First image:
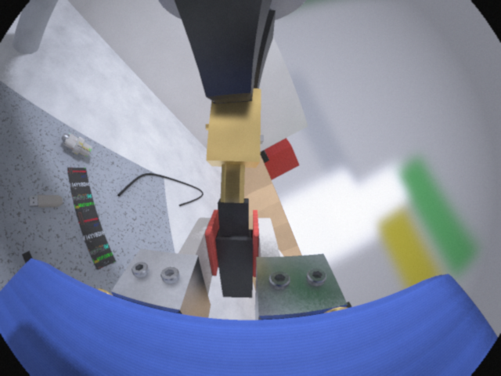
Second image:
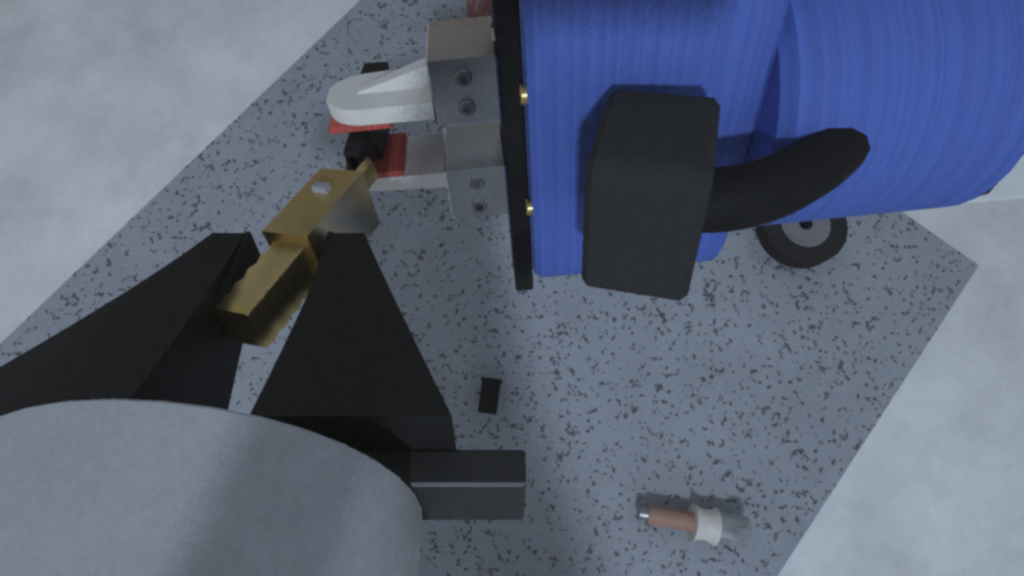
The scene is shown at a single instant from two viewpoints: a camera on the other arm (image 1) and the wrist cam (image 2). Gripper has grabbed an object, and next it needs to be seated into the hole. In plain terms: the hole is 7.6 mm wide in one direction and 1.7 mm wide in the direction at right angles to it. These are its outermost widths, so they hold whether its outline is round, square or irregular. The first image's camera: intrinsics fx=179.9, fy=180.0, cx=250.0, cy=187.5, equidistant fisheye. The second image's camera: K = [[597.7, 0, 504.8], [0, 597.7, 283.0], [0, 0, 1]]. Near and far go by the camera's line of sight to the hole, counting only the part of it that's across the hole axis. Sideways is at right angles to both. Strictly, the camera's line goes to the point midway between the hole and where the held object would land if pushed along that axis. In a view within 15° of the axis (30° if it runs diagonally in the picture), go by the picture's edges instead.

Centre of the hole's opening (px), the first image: [233, 199]
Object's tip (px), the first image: [232, 202]
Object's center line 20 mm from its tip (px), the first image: [234, 139]
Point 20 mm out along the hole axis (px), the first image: [232, 138]
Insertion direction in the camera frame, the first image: [0.00, 0.96, 0.29]
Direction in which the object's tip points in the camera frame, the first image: [-0.03, 1.00, -0.03]
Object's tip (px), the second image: [373, 169]
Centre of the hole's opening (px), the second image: [356, 168]
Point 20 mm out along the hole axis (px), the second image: [342, 218]
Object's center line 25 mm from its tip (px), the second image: [323, 229]
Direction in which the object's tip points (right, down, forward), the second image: [0.31, -0.68, 0.66]
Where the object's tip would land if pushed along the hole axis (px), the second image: [373, 167]
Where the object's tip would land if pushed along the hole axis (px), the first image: [232, 204]
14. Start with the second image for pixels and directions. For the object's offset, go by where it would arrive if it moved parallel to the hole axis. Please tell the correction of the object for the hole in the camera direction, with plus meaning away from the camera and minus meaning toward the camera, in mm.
+2 mm
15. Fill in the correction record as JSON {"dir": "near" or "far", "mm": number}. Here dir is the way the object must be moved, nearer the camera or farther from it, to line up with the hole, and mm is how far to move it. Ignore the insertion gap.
{"dir": "far", "mm": 2}
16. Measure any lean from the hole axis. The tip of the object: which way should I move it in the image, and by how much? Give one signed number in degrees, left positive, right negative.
17°
